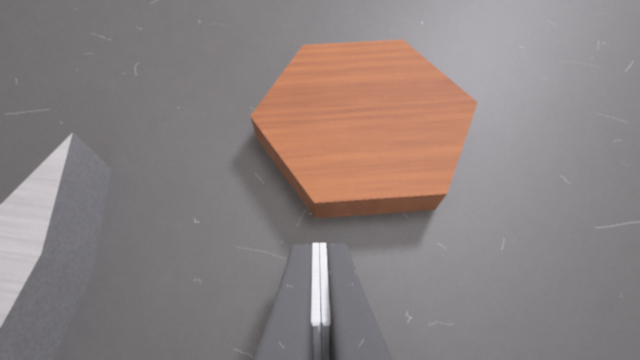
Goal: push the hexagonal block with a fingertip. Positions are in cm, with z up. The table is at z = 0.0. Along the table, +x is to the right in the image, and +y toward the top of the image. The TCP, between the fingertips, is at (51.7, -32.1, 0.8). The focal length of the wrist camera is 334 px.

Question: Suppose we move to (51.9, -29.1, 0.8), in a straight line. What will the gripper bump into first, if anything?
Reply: The hexagonal block

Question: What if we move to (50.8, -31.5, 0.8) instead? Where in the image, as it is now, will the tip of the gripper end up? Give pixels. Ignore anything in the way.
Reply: (292, 241)

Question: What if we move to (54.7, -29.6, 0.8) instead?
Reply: (406, 188)

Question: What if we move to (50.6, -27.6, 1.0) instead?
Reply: (288, 137)
